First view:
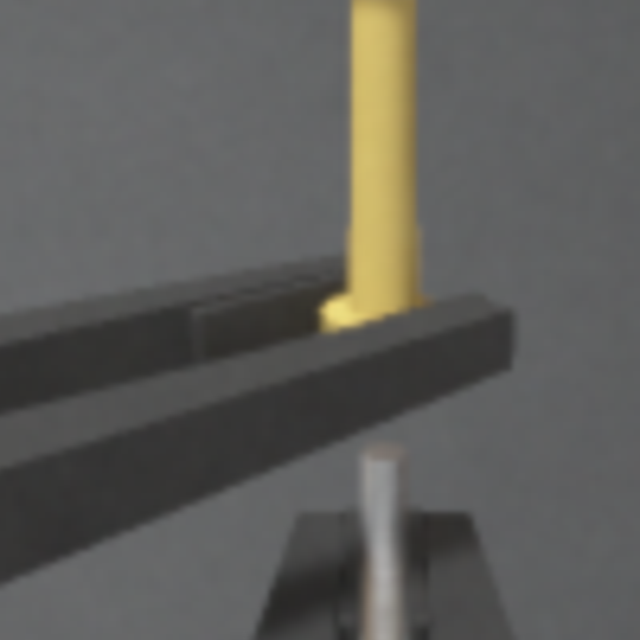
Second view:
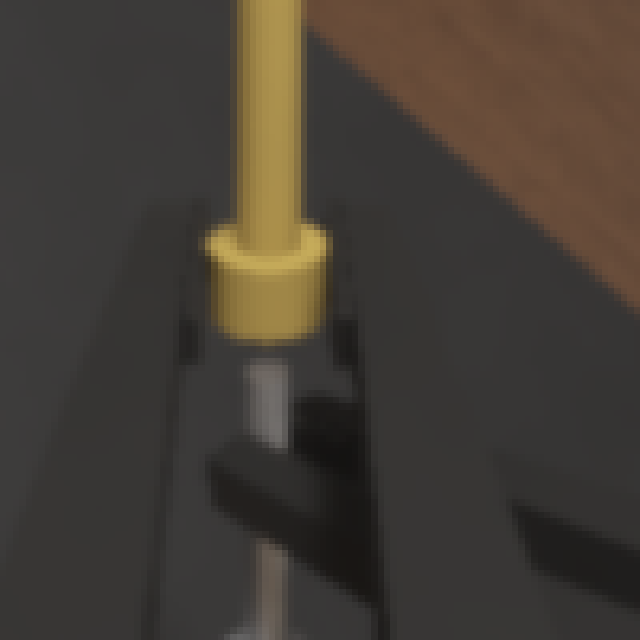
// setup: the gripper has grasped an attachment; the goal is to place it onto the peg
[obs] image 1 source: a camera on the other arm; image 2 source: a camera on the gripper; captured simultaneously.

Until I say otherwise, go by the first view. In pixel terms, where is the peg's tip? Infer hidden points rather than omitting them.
(384, 451)
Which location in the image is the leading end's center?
(383, 387)
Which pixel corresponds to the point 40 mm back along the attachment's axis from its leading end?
(383, 45)
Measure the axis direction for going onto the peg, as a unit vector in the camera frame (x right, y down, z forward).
[0.00, 0.92, 0.40]
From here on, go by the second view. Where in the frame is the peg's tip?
(267, 371)
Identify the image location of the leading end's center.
(267, 313)
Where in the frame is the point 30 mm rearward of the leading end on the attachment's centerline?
(268, 81)
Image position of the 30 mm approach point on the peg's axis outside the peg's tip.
(268, 148)
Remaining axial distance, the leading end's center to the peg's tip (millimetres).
8 mm
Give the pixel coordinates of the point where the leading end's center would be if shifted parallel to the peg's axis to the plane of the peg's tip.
(267, 371)
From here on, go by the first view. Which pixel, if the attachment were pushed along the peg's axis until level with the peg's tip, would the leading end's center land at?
(383, 451)
